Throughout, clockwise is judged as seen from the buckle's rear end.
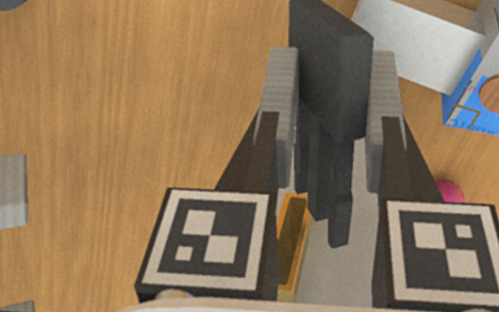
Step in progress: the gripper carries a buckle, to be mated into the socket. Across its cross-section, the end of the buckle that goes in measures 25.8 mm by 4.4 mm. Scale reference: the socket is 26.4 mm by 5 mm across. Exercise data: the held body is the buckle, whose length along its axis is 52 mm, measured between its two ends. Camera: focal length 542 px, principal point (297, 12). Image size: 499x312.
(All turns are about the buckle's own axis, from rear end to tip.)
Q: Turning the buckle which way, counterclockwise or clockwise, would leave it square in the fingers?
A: clockwise
